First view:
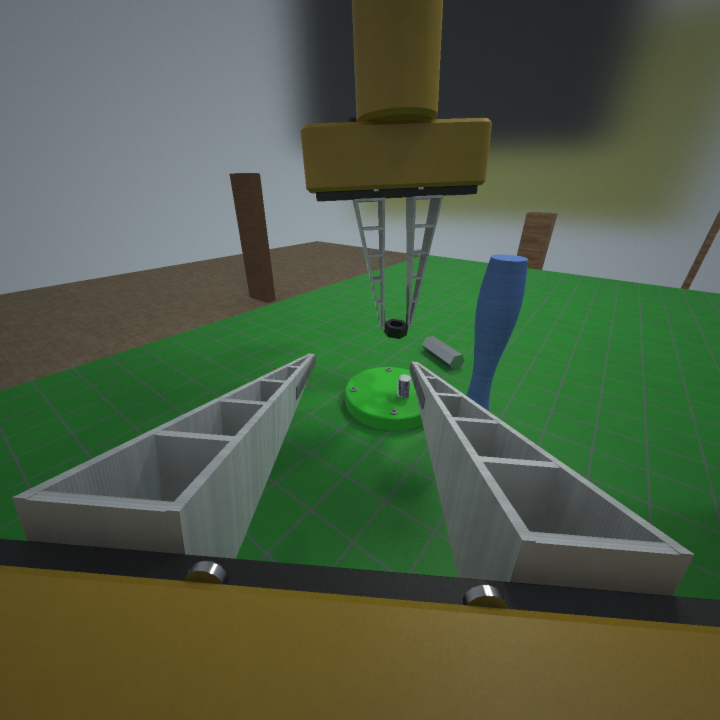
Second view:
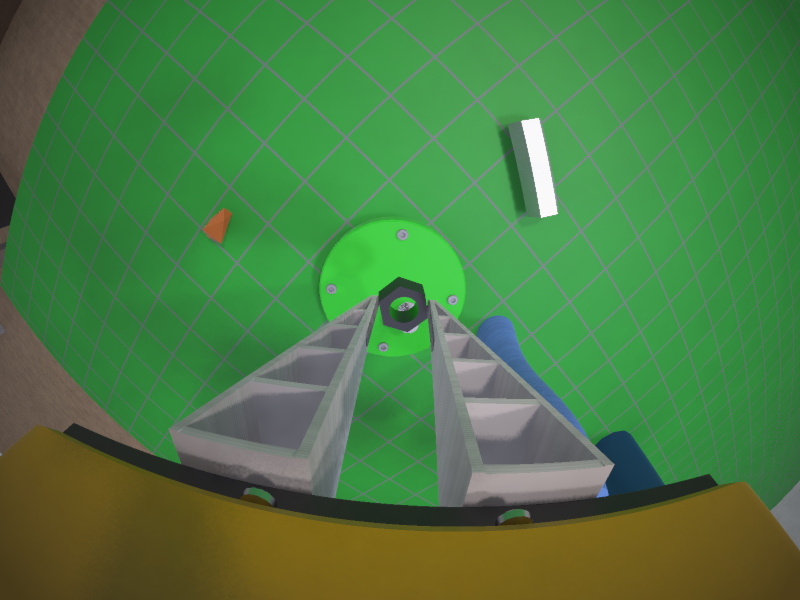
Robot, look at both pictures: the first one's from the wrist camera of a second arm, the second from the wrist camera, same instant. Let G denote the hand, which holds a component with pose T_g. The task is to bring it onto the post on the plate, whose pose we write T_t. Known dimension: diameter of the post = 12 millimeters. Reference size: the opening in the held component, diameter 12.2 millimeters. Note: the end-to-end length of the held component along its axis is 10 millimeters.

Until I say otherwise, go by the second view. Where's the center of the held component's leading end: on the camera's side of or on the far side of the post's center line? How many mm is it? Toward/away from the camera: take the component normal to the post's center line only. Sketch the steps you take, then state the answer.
The second view: leading end at (402, 299), post at (408, 324)
The first view: leading end at (395, 333), post at (404, 377)
Let g be the gap along the axis, d the offset away from the second view's camera, and s the offset to the right in the second view
s ≈ -2.5 mm
In the second view it looks -11.3 mm out along the axis: 0.44 g + 0.9 d + 0.01 s = -11.3
In the first view it looks 40.4 mm out along the axis: 0.85 g - 0.49 d + 0.19 s = 40.4
Solving: g = 31.9 mm, d = -28.1 mm
=> camera's side, 28.1 mm

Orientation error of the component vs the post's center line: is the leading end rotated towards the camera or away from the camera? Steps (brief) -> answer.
If it were straight, the component would be seen about 22° from end-on
It's seen about 27° from end-on
Its tail end leans 27 - 22 = 5° away from the camera, so its leading end points towards the camera
=> towards
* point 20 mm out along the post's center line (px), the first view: (406, 358)
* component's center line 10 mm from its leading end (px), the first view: (396, 324)
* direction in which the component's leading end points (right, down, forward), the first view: [-0.07, 0.83, 0.55]
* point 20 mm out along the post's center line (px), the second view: (409, 342)
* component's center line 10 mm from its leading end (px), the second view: (403, 310)
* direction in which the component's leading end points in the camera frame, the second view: [-0.06, -0.46, 0.89]
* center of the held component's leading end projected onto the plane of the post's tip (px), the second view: (401, 276)
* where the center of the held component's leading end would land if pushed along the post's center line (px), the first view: (393, 363)

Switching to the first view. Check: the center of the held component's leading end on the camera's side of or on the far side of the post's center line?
far side

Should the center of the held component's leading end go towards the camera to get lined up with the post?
yes
